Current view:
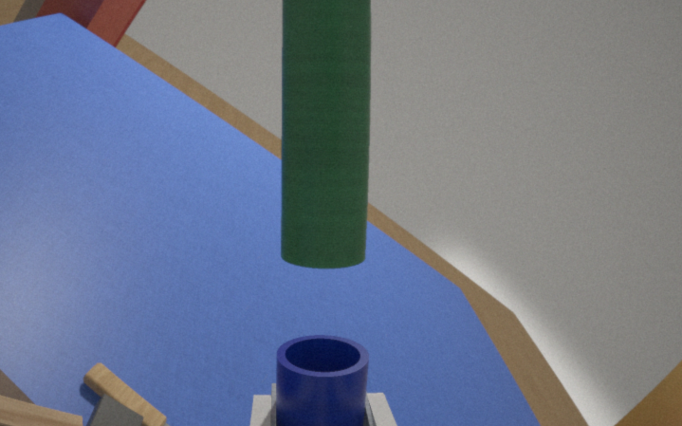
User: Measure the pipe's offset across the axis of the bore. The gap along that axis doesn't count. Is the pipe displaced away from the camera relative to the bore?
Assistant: No
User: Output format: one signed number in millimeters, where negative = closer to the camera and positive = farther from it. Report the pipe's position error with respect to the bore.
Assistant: -4.9
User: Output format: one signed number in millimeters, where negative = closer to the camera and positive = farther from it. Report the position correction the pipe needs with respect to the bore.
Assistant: 4.9
